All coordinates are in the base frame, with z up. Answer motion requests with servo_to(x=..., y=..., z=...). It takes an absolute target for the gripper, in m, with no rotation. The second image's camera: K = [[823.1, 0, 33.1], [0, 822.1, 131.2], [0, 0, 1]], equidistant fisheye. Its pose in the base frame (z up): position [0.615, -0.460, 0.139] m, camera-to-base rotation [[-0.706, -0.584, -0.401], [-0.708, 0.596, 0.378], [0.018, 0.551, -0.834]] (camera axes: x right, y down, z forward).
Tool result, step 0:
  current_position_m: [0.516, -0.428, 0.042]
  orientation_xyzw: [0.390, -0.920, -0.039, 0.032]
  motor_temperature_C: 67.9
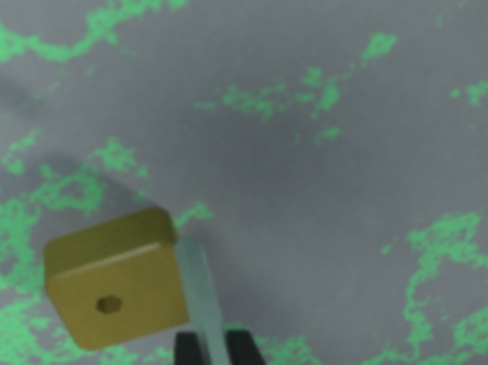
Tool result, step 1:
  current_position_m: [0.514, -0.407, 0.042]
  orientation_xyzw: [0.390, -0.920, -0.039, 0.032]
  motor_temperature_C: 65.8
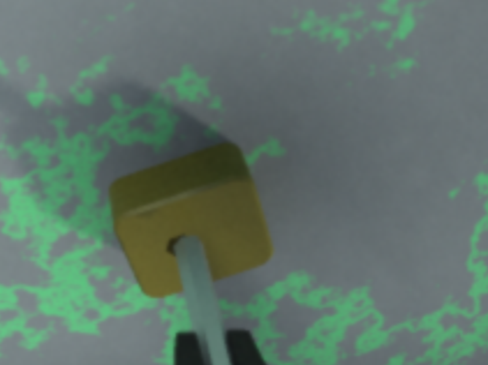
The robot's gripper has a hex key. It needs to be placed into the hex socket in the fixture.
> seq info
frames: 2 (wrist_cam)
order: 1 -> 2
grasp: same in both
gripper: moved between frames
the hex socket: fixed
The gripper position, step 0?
[0.516, -0.428, 0.042]
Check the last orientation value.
[0.390, -0.920, -0.039, 0.032]
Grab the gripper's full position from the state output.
[0.514, -0.407, 0.042]
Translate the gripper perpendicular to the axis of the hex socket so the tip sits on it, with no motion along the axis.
servo_to(x=0.511, y=-0.404, z=0.042)
